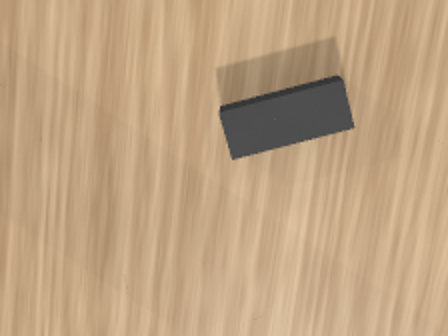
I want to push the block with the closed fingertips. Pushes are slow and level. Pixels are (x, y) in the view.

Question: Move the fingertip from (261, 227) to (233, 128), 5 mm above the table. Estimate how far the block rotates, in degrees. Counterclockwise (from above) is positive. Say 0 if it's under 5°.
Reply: -26
